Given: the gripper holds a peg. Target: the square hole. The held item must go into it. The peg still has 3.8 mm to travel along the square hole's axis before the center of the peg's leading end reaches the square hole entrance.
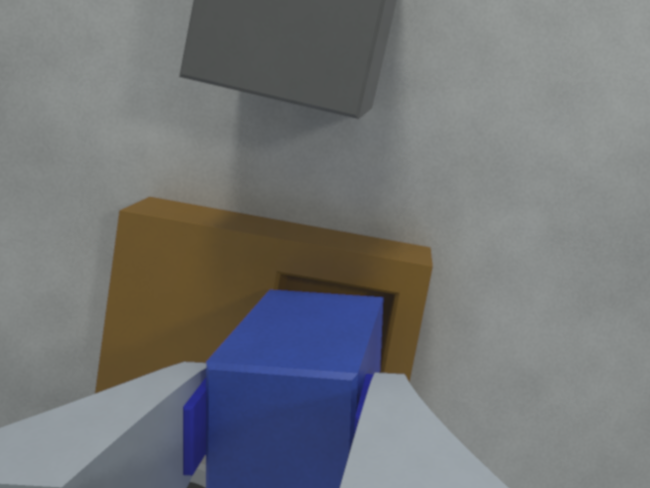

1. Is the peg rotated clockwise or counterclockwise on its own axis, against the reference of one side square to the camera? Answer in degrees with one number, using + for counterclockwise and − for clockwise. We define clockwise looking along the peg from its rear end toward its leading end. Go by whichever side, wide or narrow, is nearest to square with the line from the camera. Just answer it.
23
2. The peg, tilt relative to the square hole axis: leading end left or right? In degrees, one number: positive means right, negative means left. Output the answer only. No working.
4
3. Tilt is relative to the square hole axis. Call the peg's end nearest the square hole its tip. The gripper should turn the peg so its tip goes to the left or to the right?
So the tip goes to the left.
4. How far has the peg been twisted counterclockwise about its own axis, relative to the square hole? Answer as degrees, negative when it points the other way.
8
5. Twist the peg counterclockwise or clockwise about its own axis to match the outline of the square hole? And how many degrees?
8° clockwise
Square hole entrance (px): [327, 340]
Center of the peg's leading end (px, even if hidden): [325, 346]
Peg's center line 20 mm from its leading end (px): [306, 385]
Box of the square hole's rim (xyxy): [261, 275, 395, 403]
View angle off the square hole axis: 27°
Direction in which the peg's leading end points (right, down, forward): [0.05, -0.12, 0.99]
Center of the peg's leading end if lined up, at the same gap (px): [325, 346]
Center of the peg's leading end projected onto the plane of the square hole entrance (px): [327, 339]
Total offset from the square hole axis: 0.2 mm
